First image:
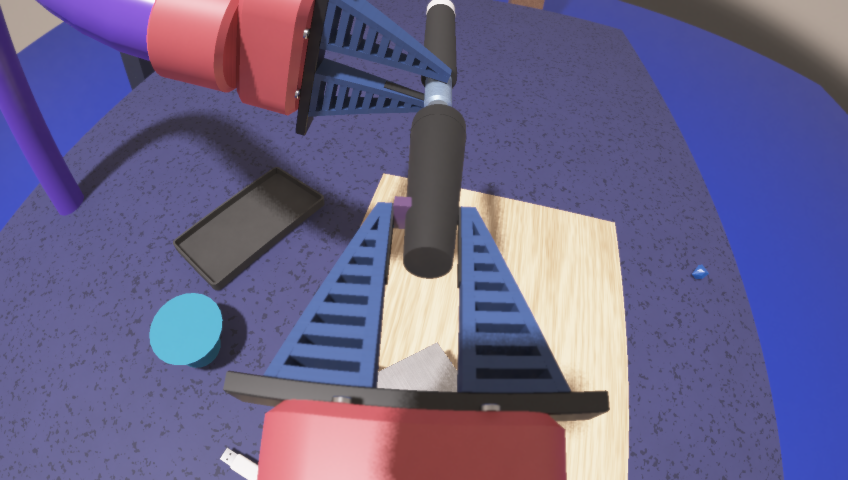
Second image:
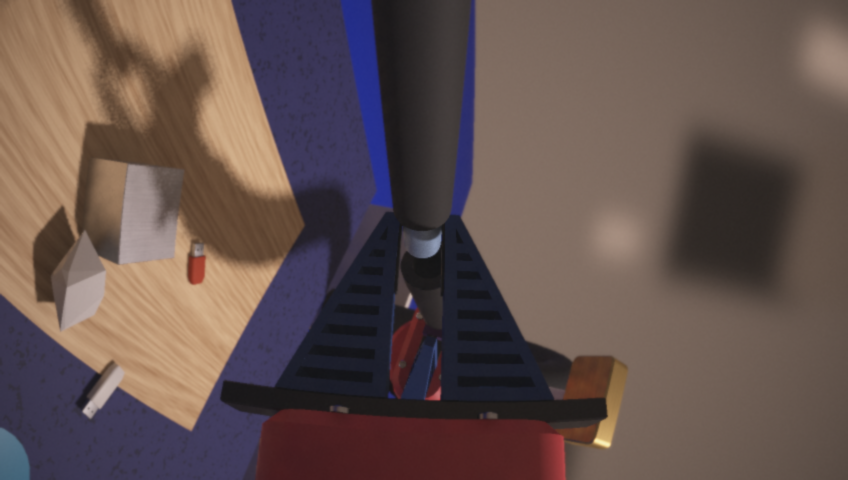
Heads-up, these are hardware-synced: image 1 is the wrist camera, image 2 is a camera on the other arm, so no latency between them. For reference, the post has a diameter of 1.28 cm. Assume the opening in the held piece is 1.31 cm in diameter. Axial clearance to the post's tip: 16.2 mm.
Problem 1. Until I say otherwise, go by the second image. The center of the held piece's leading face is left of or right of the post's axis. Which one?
Right
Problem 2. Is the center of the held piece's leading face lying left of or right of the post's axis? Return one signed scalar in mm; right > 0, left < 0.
2.6
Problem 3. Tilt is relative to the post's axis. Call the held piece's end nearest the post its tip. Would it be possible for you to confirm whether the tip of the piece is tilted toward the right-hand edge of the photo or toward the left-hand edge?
It is tilted toward the left-hand edge.
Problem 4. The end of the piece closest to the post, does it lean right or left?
It leans left.
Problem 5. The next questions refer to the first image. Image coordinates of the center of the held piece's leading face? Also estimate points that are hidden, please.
(438, 127)
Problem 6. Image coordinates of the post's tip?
(437, 108)
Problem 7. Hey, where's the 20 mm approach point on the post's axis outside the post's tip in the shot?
(436, 137)
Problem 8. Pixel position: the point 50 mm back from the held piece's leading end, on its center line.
(432, 209)
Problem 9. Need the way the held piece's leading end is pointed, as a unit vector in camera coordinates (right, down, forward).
[0.07, -0.73, 0.67]
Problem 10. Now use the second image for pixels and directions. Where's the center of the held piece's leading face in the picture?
(429, 263)
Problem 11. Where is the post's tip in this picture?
(422, 243)
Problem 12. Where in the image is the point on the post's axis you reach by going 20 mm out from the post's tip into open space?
(422, 267)
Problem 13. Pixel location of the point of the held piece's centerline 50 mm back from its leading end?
(439, 312)
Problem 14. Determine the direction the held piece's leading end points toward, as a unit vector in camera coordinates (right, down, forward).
[-0.12, -0.53, -0.84]
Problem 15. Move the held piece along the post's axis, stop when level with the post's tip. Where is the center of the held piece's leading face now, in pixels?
(429, 244)
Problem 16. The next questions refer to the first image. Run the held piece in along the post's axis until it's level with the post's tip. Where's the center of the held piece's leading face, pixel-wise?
(439, 104)
